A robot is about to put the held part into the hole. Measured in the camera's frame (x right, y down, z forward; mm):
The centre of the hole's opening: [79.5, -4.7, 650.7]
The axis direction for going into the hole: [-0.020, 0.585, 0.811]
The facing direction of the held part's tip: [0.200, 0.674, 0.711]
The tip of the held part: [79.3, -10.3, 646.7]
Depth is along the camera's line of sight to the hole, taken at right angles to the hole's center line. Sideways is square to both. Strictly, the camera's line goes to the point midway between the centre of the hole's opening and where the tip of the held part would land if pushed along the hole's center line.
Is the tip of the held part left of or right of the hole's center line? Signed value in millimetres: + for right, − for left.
-1

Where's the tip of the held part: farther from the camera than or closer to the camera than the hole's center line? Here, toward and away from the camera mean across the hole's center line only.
farther

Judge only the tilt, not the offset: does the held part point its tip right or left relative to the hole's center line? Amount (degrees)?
right, 14.1°

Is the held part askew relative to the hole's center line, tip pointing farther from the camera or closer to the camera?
closer
